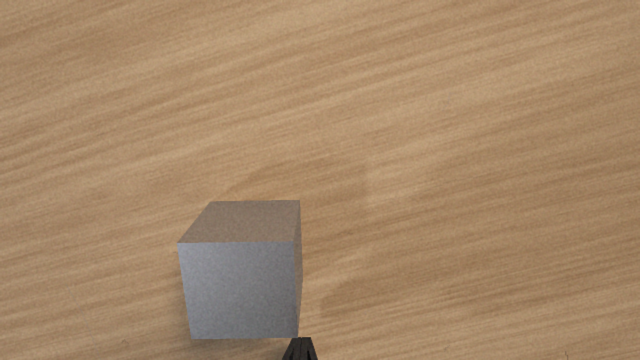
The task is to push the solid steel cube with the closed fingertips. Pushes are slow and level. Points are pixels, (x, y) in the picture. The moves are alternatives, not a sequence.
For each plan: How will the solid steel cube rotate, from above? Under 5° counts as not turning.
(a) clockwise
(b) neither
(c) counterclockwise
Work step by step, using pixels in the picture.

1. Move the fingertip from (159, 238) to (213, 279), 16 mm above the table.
Center of mass: (250, 263)
Looking along the push, its line passes 15 mm right of the center of mass.
Pushing on the right turns it counterclockwise.
Answer: c

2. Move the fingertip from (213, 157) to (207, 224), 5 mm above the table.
Center of mass: (250, 263)
Looking along the push, its line passes 20 mm right of the center of mass.
Pushing on the right turns it counterclockwise.
Answer: c
